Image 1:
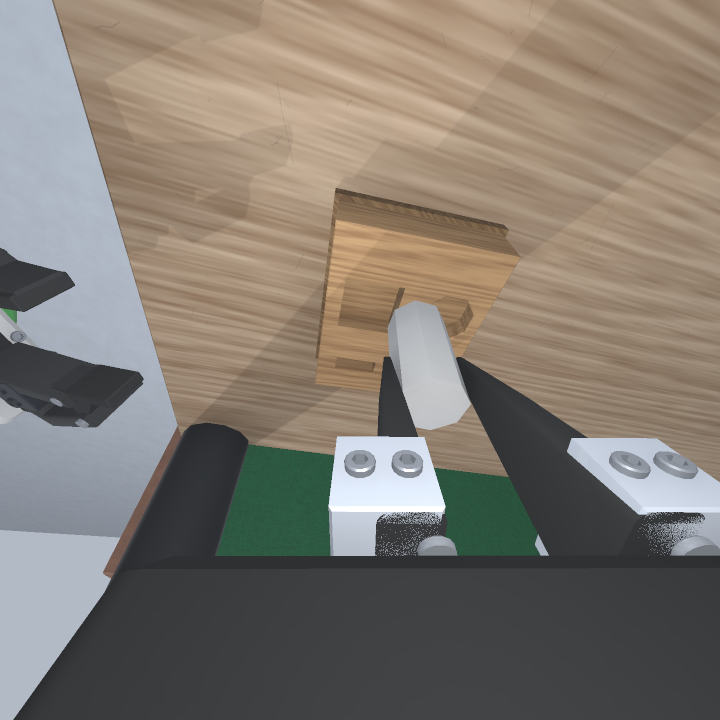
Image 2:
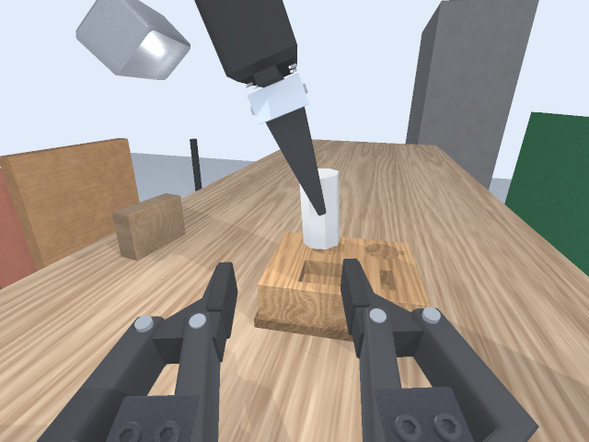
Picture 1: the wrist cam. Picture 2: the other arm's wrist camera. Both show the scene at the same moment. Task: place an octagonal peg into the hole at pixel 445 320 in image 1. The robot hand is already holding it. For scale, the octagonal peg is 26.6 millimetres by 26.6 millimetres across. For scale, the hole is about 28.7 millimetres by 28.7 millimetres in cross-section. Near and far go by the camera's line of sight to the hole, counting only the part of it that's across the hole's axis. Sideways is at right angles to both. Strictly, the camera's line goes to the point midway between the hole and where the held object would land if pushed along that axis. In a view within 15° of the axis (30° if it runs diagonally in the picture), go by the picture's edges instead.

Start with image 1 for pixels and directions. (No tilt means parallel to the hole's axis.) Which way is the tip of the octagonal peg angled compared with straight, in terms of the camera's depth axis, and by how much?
Away from the camera, 5°

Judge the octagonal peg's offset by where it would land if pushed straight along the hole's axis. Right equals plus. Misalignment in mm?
-16.0 mm

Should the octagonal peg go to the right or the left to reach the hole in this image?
The right

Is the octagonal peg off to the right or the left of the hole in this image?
The left

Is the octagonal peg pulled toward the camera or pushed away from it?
pulled

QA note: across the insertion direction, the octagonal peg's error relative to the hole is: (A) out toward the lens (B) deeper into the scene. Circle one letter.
A

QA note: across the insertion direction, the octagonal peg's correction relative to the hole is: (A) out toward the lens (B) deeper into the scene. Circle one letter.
B
